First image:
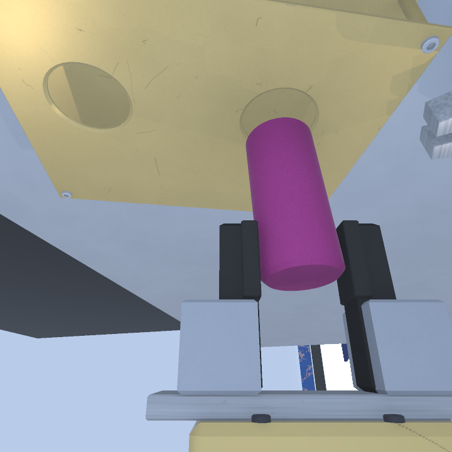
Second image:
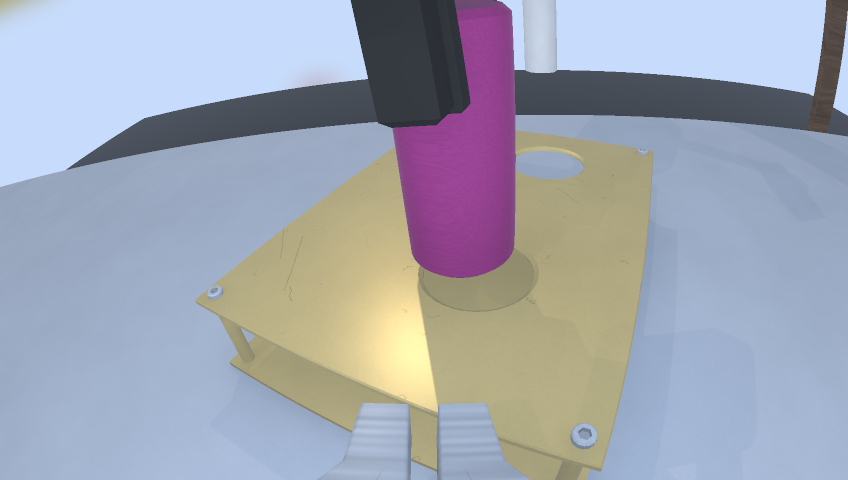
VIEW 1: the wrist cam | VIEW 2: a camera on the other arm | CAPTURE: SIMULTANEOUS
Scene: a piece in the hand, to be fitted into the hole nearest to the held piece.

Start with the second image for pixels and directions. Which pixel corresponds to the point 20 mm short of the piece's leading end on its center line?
x=458, y=185
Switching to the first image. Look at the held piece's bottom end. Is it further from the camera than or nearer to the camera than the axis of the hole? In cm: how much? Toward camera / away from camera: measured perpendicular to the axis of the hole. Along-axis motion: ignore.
further, 0.43 cm
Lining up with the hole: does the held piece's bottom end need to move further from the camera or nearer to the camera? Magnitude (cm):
nearer, 0.43 cm
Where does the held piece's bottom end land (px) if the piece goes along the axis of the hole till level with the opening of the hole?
x=276, y=129
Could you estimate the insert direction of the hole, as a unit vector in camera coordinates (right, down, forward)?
[0.00, -0.87, 0.50]
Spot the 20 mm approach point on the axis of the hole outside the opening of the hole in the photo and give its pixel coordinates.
x=282, y=155
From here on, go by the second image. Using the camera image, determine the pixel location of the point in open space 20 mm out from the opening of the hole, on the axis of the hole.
x=476, y=209
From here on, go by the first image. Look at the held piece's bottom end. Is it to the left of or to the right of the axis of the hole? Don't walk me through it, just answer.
left
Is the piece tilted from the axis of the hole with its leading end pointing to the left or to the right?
left
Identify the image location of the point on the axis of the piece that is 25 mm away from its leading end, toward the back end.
x=285, y=185
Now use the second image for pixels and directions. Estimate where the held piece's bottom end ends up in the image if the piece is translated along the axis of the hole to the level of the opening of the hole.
x=463, y=266
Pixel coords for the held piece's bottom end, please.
x=462, y=247
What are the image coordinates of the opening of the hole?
x=478, y=269
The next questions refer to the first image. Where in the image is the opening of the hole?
x=278, y=121
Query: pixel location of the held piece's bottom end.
x=277, y=140
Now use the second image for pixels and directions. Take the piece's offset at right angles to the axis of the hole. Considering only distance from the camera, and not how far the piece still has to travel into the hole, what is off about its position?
It is too far from the camera
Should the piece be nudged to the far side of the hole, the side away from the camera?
No
